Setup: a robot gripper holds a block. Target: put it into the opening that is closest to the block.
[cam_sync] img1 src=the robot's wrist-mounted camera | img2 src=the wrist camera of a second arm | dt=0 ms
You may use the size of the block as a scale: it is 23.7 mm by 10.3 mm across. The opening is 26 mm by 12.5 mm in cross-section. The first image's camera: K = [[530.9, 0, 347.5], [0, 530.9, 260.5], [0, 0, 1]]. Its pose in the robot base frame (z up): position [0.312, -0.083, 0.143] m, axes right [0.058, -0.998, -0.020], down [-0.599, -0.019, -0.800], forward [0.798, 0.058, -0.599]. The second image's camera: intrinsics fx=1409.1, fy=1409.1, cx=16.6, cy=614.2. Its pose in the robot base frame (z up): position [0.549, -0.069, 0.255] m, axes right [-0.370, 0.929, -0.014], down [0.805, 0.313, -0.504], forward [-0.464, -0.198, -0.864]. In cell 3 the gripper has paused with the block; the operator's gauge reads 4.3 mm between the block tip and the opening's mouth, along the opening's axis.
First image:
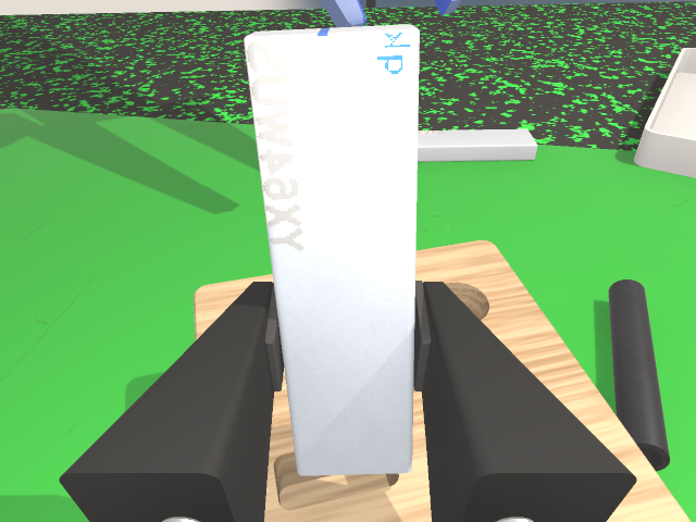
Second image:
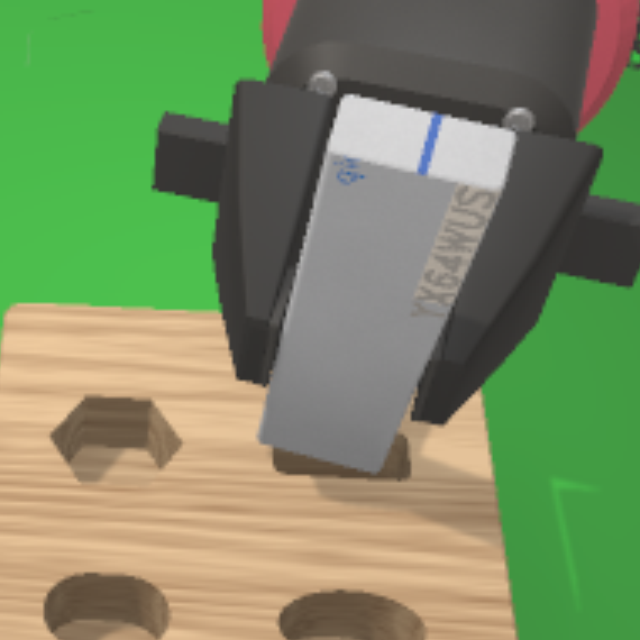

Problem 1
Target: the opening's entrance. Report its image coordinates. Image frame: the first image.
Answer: (335, 469)

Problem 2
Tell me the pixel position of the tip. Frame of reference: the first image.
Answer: (354, 455)

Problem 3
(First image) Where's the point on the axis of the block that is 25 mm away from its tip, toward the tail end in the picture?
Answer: (349, 361)

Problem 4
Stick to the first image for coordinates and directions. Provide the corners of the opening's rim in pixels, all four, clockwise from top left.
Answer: (272, 456), (385, 431), (402, 483), (280, 513)

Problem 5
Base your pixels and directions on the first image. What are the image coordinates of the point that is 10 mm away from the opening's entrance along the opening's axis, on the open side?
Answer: (335, 445)

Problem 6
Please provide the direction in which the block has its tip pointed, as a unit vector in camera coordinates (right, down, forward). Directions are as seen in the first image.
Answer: [0.04, 0.89, 0.46]

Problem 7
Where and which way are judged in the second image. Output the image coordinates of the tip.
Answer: (323, 435)

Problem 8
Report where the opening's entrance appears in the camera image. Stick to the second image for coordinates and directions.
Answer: (340, 452)

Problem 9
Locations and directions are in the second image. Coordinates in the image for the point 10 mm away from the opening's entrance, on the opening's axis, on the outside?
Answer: (350, 416)

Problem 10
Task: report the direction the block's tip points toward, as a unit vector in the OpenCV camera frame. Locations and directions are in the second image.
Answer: [0.04, 0.36, 0.93]

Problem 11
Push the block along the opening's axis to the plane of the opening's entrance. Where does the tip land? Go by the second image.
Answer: (319, 451)

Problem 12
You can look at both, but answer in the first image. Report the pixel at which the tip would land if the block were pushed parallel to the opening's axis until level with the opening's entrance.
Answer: (354, 465)

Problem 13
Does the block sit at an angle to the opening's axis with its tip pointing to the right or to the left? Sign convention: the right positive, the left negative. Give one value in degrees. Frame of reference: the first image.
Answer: 2

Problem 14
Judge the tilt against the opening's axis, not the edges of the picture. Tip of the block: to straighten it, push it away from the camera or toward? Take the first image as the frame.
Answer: Away

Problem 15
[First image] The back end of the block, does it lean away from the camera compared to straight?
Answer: Yes

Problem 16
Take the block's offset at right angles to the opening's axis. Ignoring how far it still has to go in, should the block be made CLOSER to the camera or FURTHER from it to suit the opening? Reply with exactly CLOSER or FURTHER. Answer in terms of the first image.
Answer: CLOSER

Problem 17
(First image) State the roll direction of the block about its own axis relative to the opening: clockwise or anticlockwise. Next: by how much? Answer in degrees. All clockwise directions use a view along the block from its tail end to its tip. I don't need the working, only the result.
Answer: Clockwise, 14°

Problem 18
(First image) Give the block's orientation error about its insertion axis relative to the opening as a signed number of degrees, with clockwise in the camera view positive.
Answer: 14°

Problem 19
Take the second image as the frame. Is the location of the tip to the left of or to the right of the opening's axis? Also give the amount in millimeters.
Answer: Left, 4.0 mm
